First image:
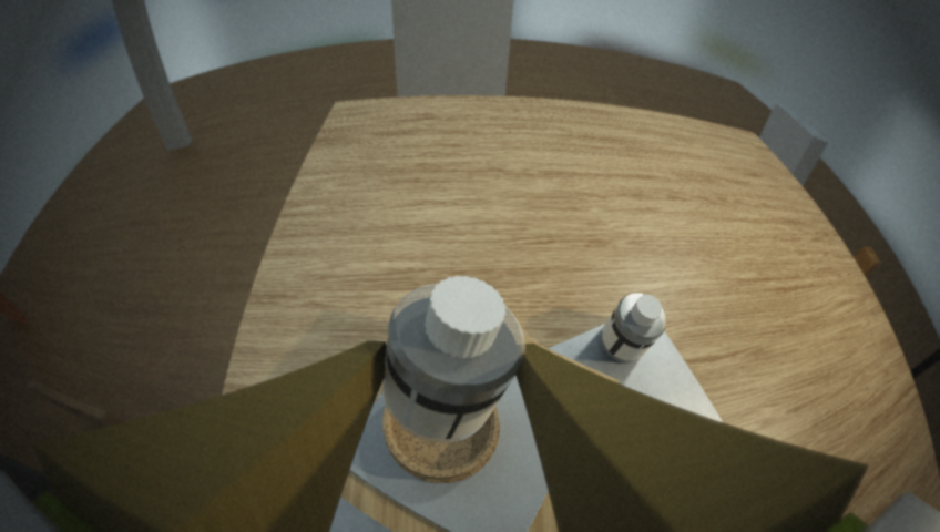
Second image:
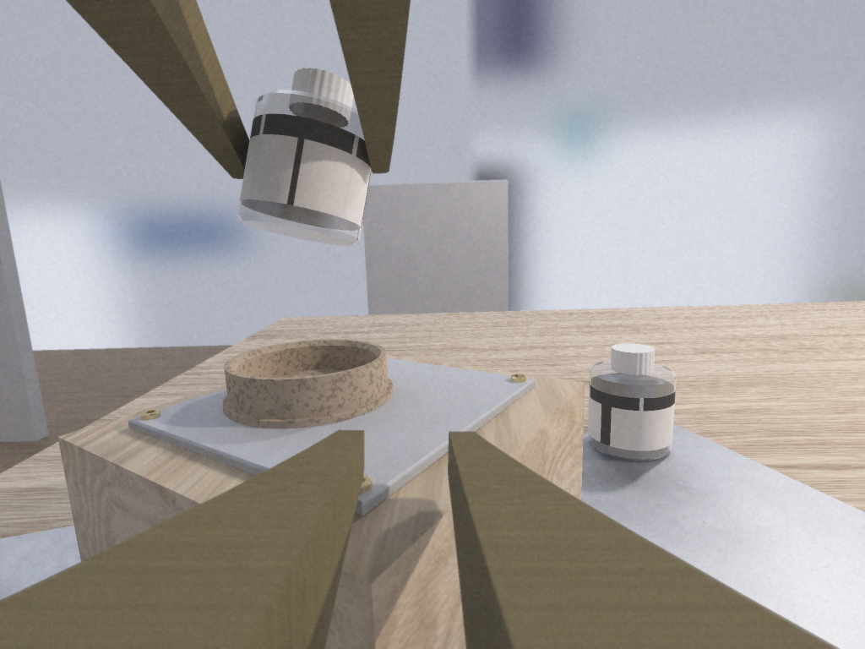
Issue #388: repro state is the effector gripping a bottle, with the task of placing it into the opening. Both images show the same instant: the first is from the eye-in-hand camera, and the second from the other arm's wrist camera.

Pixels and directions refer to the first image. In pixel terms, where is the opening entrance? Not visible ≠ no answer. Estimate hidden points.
(440, 420)
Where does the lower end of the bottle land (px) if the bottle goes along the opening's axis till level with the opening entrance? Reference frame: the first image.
(442, 422)
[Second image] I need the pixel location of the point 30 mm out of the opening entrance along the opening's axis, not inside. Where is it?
(301, 279)
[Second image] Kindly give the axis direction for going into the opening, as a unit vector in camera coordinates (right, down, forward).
[0.03, 0.98, 0.19]
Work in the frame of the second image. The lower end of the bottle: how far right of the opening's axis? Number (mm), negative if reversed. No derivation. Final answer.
0.4
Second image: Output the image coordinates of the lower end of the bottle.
(299, 234)
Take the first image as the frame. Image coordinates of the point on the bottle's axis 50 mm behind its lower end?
(464, 316)
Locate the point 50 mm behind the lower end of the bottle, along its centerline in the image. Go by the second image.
(321, 99)
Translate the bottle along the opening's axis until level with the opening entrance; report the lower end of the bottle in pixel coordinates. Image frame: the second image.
(309, 357)
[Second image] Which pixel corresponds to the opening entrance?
(308, 356)
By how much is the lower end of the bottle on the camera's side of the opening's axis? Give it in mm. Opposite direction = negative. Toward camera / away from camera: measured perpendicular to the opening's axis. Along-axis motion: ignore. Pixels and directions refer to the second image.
1.4
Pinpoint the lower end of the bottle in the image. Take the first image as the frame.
(437, 394)
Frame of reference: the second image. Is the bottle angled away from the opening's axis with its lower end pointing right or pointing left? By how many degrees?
left, 14°
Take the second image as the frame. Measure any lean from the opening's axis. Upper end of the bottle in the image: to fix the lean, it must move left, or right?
left
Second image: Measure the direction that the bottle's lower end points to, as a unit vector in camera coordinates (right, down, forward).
[-0.18, 0.98, 0.03]
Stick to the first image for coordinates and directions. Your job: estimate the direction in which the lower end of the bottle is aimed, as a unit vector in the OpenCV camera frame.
[-0.23, 0.74, 0.64]
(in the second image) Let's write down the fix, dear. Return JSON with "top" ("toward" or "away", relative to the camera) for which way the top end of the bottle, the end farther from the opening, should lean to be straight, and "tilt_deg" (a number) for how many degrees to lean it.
{"top": "toward", "tilt_deg": 6}
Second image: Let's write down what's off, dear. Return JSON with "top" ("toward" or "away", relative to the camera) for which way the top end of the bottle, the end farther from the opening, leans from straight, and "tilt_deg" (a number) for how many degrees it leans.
{"top": "away", "tilt_deg": 6}
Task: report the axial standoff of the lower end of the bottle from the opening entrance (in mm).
47.2 mm
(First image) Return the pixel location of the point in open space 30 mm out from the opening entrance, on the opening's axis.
(437, 404)
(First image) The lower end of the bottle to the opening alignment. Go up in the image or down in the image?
up
